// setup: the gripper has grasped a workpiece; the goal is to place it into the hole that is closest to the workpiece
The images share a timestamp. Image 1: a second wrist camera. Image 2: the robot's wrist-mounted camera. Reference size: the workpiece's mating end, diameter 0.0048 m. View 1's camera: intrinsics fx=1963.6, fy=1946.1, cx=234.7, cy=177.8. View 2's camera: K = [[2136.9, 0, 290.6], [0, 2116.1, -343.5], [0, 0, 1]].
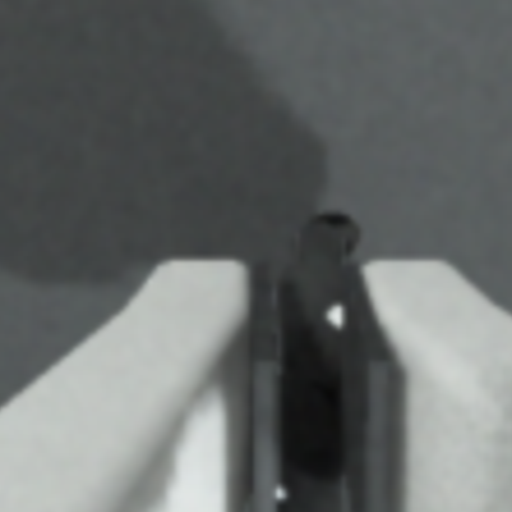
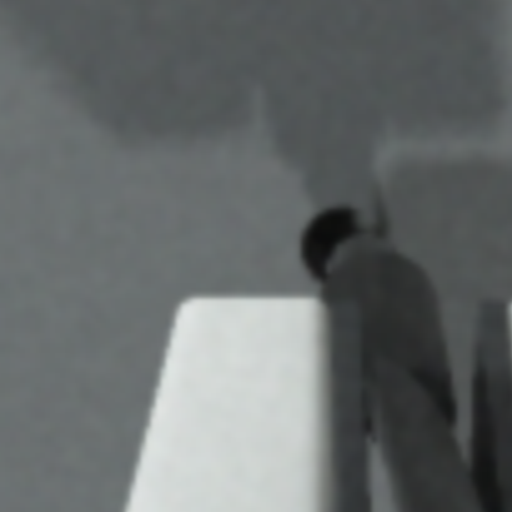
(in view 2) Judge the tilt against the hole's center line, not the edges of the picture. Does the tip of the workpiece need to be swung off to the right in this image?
Yes.
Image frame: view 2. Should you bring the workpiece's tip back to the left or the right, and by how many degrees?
The right, 2°
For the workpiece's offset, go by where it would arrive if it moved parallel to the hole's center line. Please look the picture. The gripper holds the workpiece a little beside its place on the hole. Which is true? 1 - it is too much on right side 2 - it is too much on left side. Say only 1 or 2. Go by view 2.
1
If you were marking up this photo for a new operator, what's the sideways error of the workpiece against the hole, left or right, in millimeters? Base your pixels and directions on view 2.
Right, 1.2 mm
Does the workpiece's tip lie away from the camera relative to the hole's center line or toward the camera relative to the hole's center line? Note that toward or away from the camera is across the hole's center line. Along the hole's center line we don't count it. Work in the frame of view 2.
away
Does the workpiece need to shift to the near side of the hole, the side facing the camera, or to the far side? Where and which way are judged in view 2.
near
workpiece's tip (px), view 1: [318, 242]
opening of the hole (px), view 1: [332, 237]
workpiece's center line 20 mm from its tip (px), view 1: [313, 363]
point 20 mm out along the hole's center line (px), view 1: [336, 353]
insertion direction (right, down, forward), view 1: [0.03, -0.49, 0.87]
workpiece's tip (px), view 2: [364, 269]
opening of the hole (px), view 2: [341, 247]
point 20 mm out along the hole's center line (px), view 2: [359, 355]
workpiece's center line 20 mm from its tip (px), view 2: [398, 375]
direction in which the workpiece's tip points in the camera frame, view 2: [-0.06, -0.01, 1.00]
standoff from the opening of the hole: 2.2 mm
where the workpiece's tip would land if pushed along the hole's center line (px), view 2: [362, 258]
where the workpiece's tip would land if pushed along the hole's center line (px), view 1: [318, 230]
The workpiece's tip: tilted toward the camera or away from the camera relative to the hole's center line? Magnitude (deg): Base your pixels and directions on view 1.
1° toward
